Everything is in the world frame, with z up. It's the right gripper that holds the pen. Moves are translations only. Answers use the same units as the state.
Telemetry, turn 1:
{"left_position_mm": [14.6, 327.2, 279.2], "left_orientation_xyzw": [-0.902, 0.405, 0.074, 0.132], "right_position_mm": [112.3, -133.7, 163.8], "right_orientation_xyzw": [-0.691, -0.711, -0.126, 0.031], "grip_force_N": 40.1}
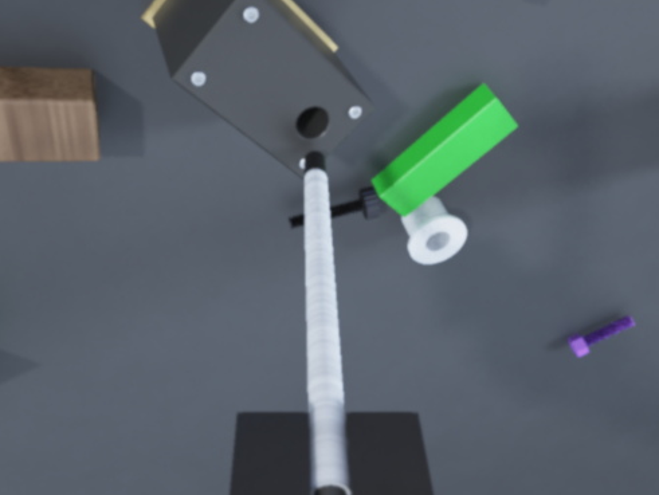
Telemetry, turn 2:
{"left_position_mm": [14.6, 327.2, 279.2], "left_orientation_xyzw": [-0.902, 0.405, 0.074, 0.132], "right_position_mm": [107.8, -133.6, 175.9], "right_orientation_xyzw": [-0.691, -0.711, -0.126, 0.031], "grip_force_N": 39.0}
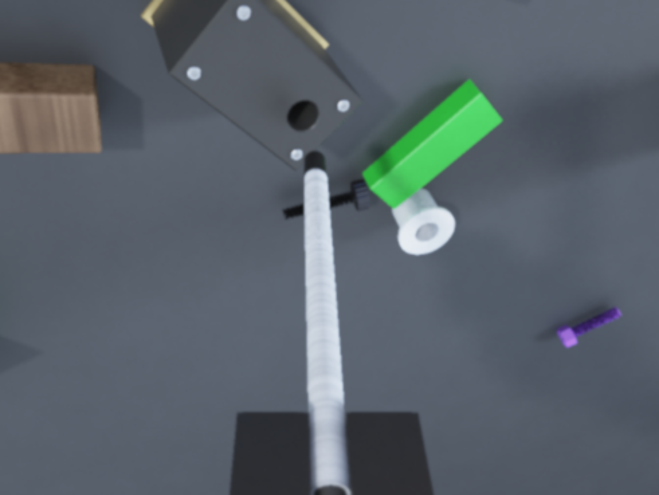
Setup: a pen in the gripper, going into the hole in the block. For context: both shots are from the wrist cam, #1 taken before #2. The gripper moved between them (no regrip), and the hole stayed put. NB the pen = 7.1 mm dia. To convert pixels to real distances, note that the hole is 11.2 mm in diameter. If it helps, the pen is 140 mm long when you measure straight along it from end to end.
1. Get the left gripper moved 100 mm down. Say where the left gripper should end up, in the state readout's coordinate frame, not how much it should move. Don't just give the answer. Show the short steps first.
Now at [14.6, 327.2, 279.2]
Move by [0.0, 0.0, -100.0]
x: 14.6 + 0.0 = 14.6
y: 327.2 + 0.0 = 327.2
z: 279.2 - 100.0 = 179.2
So: [14.6, 327.2, 179.2]
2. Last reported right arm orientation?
[-0.691, -0.711, -0.126, 0.031]
